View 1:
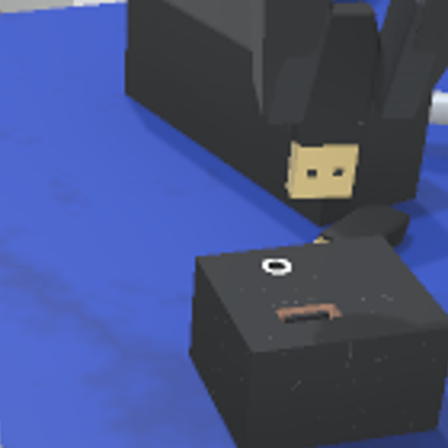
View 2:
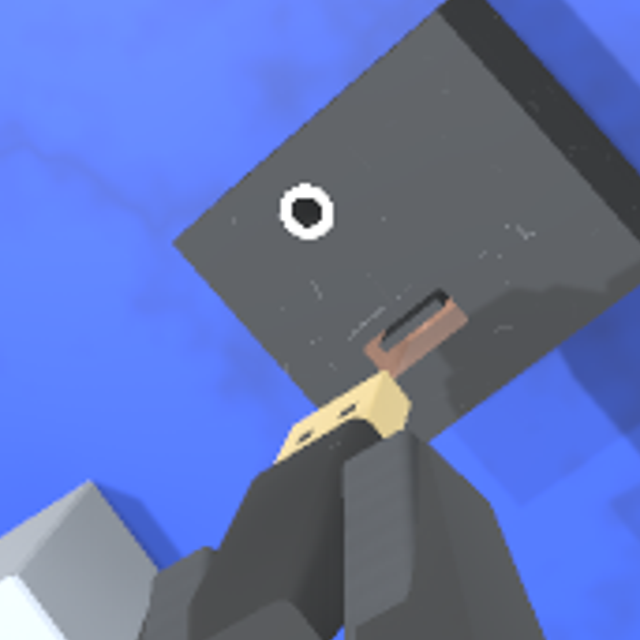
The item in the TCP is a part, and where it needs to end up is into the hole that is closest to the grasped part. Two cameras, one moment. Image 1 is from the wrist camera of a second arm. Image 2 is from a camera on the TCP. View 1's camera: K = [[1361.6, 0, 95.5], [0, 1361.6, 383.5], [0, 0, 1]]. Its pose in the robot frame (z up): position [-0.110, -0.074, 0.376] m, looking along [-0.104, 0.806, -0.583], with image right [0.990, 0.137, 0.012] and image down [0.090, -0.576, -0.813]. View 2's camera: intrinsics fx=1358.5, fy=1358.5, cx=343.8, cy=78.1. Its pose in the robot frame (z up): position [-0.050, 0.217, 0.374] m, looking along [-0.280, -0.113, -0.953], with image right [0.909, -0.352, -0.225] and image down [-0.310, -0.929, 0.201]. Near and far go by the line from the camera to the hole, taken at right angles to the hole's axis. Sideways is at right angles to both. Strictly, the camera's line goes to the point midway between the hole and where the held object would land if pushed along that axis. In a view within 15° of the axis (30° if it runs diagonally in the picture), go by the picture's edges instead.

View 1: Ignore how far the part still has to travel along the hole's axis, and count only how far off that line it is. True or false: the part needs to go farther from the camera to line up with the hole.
False
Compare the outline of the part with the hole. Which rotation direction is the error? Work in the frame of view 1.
Clockwise
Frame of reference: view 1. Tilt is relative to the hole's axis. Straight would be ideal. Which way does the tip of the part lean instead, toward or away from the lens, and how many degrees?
Away from the lens, 2°
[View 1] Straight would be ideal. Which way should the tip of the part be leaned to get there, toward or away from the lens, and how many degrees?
Toward the lens, 2°
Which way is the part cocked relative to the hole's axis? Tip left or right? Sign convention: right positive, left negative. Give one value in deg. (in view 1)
-1
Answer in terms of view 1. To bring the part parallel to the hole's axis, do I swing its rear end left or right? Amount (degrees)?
Left, 1 deg
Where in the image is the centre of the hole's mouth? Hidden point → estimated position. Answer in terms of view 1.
(308, 313)
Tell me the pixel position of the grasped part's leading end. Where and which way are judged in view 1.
(318, 192)
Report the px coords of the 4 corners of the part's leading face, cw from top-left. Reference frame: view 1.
(285, 188), (344, 185), (351, 197), (291, 199)
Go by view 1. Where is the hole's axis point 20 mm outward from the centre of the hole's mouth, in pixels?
(319, 228)
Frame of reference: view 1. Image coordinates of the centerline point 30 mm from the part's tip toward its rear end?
(339, 49)
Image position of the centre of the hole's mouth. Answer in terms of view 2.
(414, 334)
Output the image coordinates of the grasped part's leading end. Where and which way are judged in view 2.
(351, 414)
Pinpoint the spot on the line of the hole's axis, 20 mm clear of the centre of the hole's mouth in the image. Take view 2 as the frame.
(381, 407)
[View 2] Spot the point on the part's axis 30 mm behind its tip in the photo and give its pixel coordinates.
(279, 590)
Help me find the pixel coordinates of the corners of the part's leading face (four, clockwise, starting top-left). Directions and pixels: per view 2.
(291, 425), (385, 367), (412, 403), (318, 460)
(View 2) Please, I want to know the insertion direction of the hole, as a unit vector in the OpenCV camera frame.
[0.23, -0.20, 0.95]
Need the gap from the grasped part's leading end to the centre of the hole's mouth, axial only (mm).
26.4 mm
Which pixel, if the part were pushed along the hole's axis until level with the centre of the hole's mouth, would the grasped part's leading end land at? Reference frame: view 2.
(400, 317)
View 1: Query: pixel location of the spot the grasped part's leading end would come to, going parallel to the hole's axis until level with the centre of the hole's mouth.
(304, 306)
